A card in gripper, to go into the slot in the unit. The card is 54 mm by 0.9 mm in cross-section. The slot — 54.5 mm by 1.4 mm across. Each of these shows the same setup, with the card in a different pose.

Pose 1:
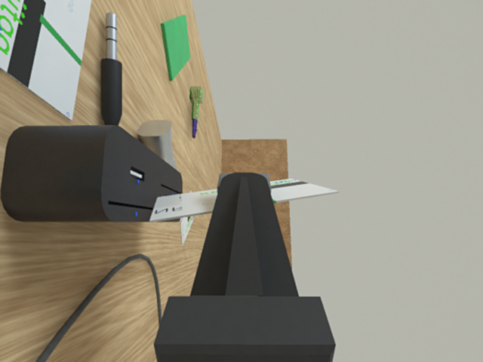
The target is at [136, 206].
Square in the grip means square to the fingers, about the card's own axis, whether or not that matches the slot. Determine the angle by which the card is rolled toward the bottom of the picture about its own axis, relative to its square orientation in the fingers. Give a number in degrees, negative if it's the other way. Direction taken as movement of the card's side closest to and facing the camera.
-16
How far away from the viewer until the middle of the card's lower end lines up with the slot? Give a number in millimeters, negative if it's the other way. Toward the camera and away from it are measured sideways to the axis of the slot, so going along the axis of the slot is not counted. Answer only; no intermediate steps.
-5.6
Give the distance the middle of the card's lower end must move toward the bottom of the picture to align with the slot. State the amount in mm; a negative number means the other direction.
-0.5
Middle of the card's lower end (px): [154, 207]
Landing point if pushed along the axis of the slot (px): [140, 207]
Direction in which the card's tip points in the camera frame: [-0.97, 0.13, -0.22]

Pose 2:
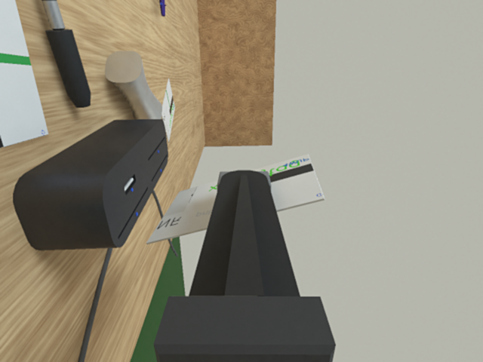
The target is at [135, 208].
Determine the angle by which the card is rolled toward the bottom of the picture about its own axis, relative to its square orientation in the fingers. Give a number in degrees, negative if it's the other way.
1
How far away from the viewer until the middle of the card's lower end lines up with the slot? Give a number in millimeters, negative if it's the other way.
-1.6
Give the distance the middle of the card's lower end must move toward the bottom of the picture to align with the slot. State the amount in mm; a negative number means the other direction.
-3.4
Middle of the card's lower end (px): [165, 214]
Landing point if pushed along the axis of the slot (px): [136, 214]
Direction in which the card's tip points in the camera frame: [-0.94, 0.27, 0.22]

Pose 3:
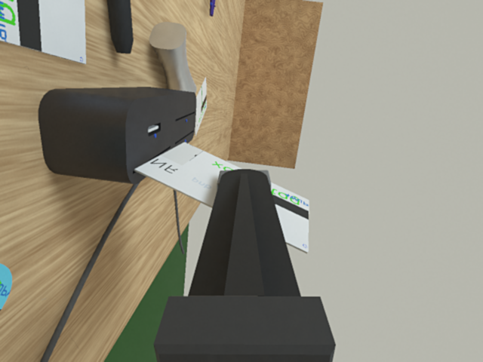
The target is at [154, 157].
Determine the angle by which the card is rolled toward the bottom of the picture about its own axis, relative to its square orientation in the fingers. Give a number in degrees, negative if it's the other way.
-3
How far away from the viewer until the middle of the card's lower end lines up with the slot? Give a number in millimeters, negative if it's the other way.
0.3
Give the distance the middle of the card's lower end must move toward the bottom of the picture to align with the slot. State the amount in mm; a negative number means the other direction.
2.6
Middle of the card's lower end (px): [163, 153]
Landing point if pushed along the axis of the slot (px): [155, 152]
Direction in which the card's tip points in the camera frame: [-0.90, -0.43, 0.06]

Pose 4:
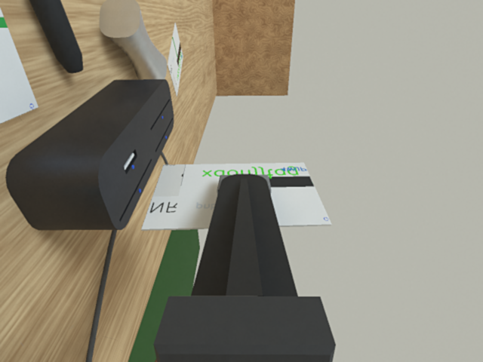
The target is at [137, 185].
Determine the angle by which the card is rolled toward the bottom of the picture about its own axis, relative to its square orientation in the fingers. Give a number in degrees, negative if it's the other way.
11
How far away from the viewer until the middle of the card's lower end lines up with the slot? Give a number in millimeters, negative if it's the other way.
4.8
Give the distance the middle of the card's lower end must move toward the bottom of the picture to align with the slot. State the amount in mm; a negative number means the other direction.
-3.8
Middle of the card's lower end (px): [153, 192]
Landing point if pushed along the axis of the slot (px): [134, 192]
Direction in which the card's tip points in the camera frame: [-1.00, 0.02, -0.05]
